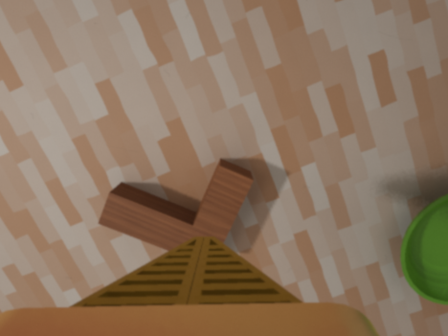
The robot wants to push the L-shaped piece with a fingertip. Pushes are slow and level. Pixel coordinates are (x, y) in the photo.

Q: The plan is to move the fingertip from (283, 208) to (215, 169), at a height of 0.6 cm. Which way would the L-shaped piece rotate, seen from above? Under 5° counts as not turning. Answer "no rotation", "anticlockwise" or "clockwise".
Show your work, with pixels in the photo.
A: In the photo, it goes mostly left.
The center of mass is at (185, 214).
The push's line passes above the center of mass.
Pushing left, above the center of mass, turns it counterclockwise.
Answer: anticlockwise
